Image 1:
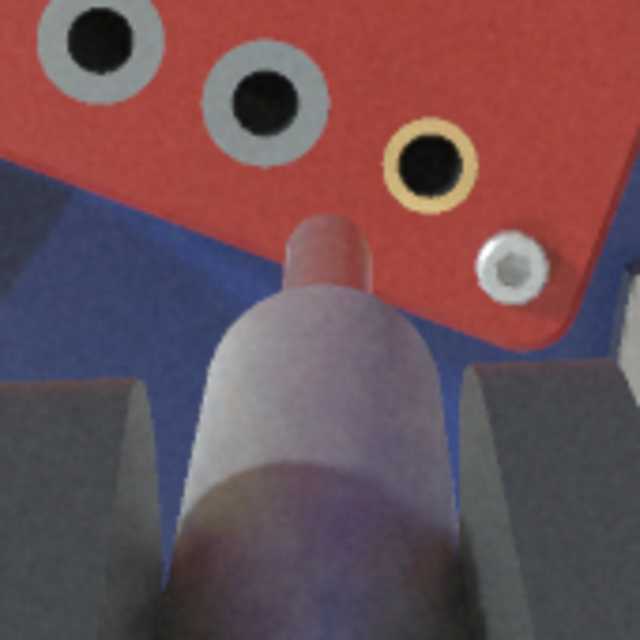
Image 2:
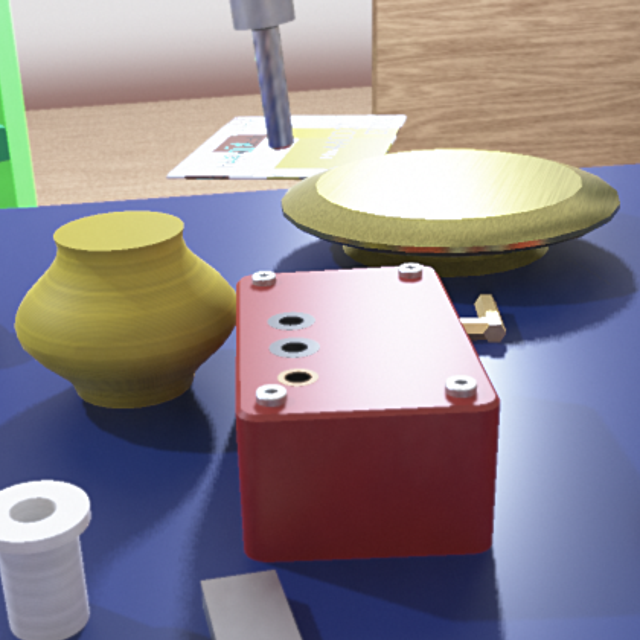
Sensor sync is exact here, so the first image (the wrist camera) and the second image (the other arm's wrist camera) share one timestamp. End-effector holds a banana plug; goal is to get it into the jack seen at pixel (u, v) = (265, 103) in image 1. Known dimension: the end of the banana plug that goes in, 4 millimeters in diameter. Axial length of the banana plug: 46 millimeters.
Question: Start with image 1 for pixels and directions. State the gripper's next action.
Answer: Tilt the banana plug's back end 5° toward the top of the picture, pivoting on its leading end. Shift the banana plug 3 mm left and 2 mm toward the top of the picture. Then guide it straight in.
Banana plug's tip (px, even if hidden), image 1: x=328, y=250
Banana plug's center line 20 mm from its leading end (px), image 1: x=322, y=420
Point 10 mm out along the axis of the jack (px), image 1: x=263, y=125
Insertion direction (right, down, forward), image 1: [-0.01, 0.00, 1.00]
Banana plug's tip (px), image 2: x=281, y=148
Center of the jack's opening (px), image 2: x=294, y=347
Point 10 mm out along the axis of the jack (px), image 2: x=292, y=291
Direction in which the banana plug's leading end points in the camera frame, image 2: [0.17, 0.89, 0.42]
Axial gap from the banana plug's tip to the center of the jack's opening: 34 mm
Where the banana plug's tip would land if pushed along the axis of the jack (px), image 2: x=289, y=357
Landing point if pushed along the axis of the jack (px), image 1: x=316, y=138
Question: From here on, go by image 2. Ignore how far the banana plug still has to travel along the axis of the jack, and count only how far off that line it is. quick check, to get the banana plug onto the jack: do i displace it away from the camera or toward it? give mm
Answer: away from the camera, 4 mm
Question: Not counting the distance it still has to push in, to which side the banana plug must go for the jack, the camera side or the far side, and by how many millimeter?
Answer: To the far side, 4 mm.
